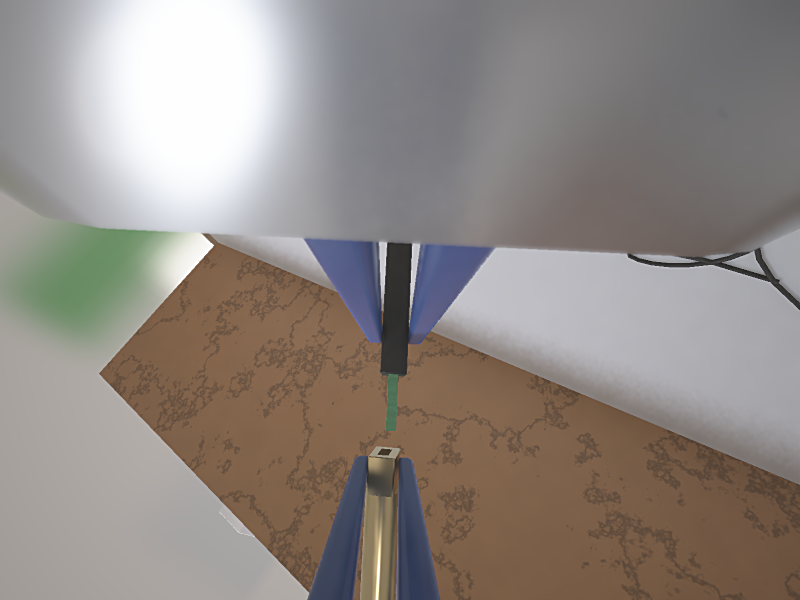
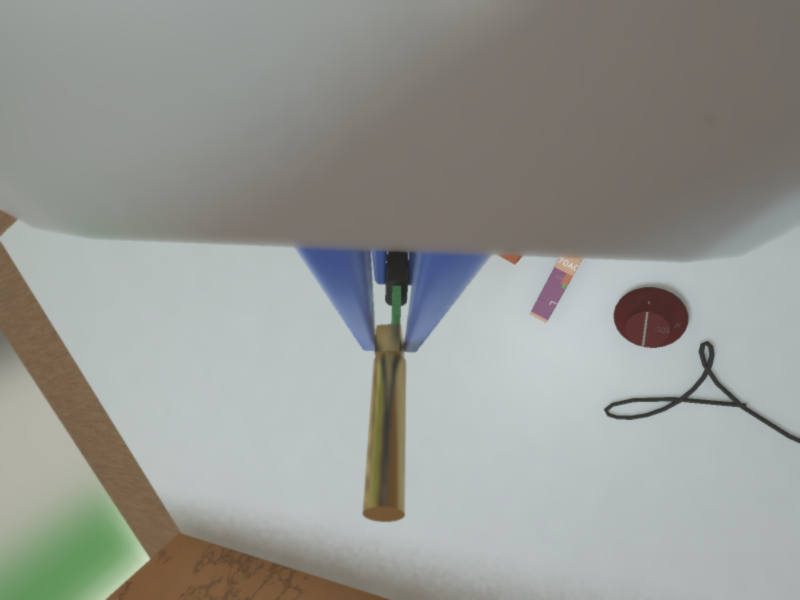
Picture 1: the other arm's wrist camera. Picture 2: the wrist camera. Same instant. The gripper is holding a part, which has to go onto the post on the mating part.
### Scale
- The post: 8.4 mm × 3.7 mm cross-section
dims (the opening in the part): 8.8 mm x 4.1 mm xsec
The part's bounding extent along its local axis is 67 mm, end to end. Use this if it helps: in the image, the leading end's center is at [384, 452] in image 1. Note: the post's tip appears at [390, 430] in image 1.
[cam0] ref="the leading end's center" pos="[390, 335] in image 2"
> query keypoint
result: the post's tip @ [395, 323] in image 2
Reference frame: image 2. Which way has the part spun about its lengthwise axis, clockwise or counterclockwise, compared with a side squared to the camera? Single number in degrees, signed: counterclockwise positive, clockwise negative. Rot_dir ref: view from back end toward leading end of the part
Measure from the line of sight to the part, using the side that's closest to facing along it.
9
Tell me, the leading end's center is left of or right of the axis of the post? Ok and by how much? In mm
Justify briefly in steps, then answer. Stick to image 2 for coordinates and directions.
Leading end at [390, 335], post at [395, 323]
Gap along the axis ≈ 7.7 mm
Pushed straight on, it lands at [391, 322]
Its miss has a component of 4.4 px left
Scale that way ≈ 2.48 px/mm
Offset = 4.4 / 2.48 = 1.8 mm
Answer: left, 1.8 mm
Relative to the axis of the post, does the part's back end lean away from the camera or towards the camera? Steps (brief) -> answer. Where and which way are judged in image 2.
If it were straight, the part would be seen about 41° from end-on
It's seen about 51° from end-on
Its back end leans 51 - 41 = 10° away from the camera, so its leading end points towards the camera
Answer: away
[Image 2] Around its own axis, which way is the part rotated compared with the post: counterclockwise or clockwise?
counterclockwise
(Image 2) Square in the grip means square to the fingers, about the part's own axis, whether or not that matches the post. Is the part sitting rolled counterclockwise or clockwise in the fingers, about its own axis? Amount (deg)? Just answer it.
counterclockwise, 9°
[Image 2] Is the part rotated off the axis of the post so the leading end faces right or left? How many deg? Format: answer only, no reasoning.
0°
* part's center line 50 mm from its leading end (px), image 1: [377, 595]
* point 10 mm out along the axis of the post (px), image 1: [389, 459]
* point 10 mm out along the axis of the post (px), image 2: [395, 339]
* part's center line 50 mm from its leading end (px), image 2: [386, 458]
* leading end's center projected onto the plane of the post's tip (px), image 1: [385, 430]
